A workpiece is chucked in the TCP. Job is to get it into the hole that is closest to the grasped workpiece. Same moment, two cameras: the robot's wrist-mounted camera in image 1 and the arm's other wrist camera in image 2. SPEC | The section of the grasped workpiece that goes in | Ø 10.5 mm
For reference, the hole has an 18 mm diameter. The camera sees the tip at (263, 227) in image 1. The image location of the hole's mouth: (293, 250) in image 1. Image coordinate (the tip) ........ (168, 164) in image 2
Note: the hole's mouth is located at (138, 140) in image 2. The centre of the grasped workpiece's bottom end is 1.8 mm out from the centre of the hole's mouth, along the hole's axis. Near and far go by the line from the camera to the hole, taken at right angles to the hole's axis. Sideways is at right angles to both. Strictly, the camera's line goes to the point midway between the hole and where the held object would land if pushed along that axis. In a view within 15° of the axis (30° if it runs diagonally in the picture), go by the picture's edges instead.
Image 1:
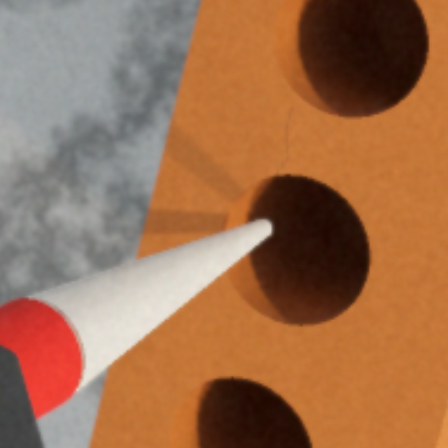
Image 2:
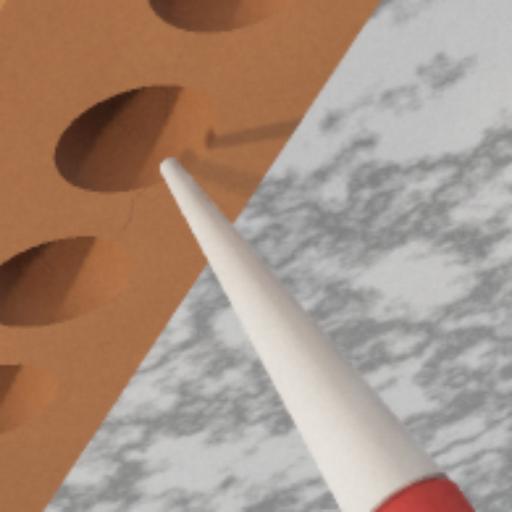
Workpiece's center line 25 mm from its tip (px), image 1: (159, 284)
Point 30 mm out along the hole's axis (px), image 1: (209, 298)
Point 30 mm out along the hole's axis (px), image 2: (229, 375)
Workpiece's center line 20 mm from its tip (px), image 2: (258, 296)
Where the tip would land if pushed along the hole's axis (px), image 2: (163, 151)
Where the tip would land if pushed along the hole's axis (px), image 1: (268, 225)
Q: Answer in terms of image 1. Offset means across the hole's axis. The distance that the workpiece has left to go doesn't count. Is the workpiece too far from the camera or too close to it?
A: Too far from the camera, by 1.2 mm.
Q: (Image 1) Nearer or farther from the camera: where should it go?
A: nearer
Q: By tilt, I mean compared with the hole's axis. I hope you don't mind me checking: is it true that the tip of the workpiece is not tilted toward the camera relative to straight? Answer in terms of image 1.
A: No
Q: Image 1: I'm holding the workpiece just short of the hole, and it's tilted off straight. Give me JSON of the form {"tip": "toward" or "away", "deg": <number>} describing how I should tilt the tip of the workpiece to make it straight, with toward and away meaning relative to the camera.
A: {"tip": "away", "deg": 11}
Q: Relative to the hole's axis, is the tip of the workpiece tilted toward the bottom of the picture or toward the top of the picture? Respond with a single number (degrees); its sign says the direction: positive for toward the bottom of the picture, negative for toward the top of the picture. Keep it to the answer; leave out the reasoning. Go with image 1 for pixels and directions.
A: -1
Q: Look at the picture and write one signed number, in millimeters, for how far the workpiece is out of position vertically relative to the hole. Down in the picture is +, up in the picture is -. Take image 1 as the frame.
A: -3.9 mm
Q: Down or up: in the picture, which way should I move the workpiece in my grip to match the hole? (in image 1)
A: down
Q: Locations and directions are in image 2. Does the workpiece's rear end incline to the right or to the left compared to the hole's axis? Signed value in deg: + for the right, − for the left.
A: 10
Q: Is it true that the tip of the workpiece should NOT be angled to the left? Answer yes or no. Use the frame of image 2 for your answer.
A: yes
